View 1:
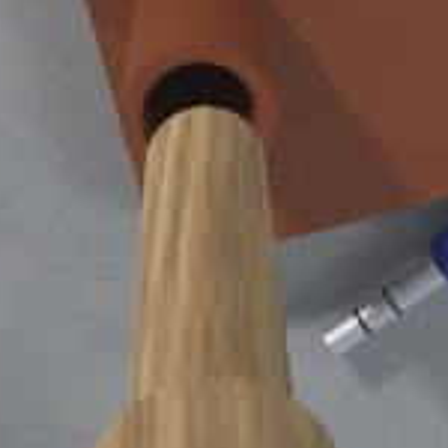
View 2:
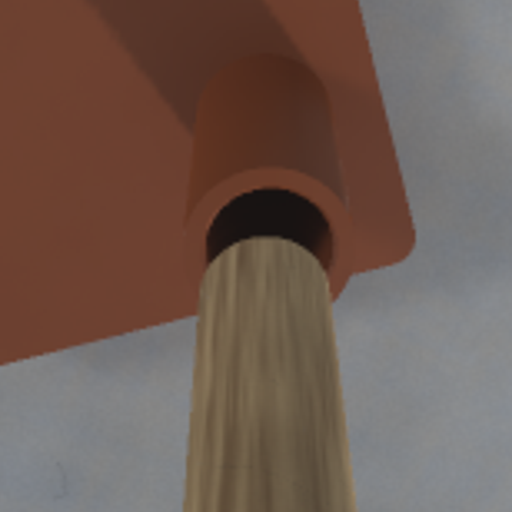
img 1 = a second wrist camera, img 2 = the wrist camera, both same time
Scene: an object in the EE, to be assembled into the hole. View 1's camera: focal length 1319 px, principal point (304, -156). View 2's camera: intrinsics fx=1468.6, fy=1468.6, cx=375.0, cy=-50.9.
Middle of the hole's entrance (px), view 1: (198, 118)
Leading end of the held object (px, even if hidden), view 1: (205, 159)
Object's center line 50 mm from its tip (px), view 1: (210, 376)
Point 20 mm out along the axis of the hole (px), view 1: (199, 180)
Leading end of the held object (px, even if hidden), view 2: (264, 295)
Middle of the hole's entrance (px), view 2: (269, 249)
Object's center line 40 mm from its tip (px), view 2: (269, 474)
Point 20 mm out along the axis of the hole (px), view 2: (271, 317)
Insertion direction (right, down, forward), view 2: [-0.08, -0.21, 0.97]
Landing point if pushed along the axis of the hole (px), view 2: (263, 250)
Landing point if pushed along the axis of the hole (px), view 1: (204, 118)
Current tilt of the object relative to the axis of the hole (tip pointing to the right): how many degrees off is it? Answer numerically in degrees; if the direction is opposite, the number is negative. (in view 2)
0
